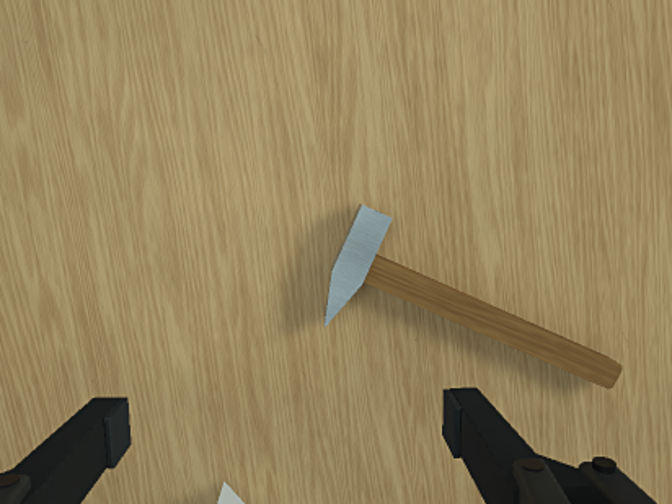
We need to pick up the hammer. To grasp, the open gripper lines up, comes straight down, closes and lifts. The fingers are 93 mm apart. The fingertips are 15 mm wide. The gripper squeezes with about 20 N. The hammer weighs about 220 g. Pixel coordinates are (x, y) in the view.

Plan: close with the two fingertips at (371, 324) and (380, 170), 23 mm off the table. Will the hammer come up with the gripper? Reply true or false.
false
